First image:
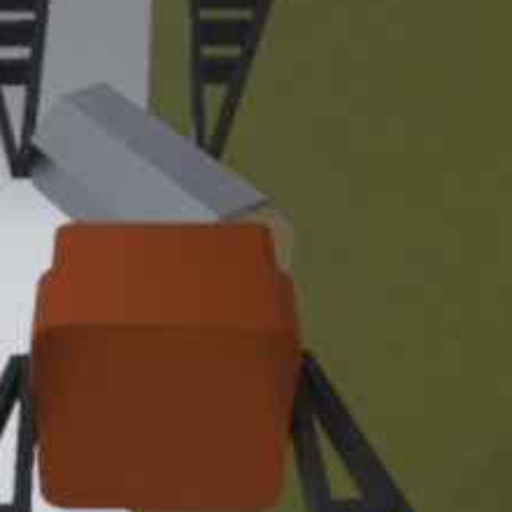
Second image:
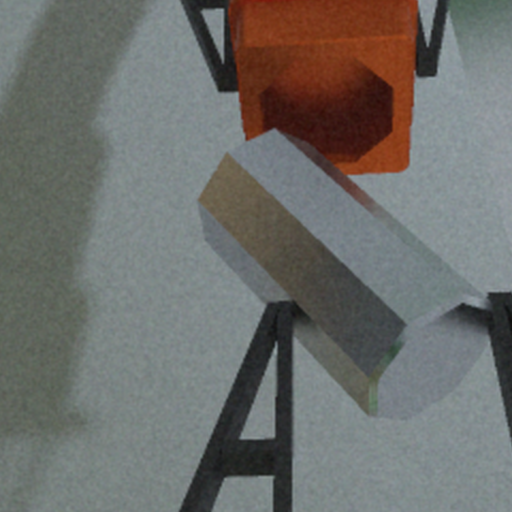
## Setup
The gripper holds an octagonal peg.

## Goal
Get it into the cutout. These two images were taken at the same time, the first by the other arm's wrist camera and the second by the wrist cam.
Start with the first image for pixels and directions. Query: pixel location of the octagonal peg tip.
(241, 271)

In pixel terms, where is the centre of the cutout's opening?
(159, 308)

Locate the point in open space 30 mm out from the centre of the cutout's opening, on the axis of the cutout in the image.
(158, 194)

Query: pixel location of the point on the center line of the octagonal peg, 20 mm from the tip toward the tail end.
(164, 209)

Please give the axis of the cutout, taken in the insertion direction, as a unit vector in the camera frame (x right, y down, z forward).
[-0.06, 0.68, -0.73]

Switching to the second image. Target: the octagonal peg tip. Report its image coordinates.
(254, 189)

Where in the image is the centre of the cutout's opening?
(327, 113)

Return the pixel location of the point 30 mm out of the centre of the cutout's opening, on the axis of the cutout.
(332, 242)

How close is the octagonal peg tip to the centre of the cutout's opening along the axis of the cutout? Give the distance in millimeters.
14 mm

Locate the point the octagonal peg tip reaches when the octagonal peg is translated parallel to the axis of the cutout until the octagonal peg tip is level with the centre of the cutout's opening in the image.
(255, 133)

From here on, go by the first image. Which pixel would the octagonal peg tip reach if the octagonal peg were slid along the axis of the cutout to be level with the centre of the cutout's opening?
(247, 328)

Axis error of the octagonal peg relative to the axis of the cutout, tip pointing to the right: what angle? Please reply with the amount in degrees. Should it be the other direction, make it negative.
+34

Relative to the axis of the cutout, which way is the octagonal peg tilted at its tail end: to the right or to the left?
Left

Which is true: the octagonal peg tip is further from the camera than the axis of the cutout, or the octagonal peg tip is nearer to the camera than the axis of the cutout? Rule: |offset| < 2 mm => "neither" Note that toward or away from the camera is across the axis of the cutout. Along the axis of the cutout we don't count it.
Further

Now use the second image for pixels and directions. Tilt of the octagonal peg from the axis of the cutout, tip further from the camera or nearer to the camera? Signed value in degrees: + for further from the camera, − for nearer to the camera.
+3

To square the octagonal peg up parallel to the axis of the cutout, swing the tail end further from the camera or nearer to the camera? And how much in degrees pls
3° further
